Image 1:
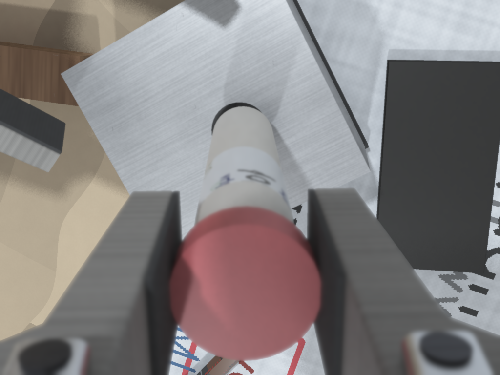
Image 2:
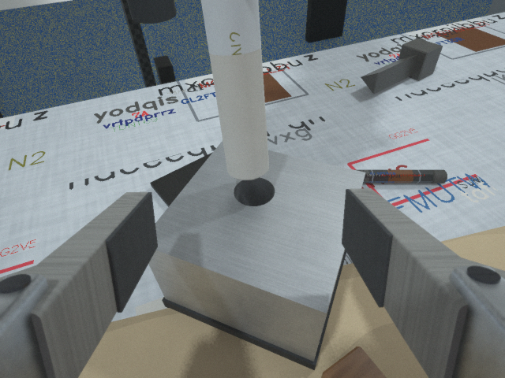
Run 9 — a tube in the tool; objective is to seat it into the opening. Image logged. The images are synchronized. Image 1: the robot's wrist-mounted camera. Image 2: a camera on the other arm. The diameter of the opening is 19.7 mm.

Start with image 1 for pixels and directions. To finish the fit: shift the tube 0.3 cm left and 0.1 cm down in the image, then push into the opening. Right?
Not yet. Tilt the tube's back end 9 degrees left and 4 degrees up in the image, pivoting on its leading end. Then make that move, and push it straight in.
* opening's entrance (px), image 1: [240, 131]
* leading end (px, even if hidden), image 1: [242, 135]
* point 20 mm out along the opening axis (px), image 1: [229, 141]
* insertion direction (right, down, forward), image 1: [0.14, -0.24, 0.96]
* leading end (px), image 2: [248, 169]
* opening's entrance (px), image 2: [254, 191]
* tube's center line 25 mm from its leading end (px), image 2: [242, 118]
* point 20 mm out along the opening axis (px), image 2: [252, 158]
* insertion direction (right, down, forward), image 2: [0.04, 0.71, 0.70]
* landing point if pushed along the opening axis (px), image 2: [249, 188]
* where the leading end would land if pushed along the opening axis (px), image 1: [248, 130]
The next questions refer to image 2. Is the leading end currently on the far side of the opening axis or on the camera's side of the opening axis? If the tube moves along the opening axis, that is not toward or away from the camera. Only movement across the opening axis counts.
far side
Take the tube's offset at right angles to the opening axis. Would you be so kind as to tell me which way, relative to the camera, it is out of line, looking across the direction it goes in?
Away from the camera
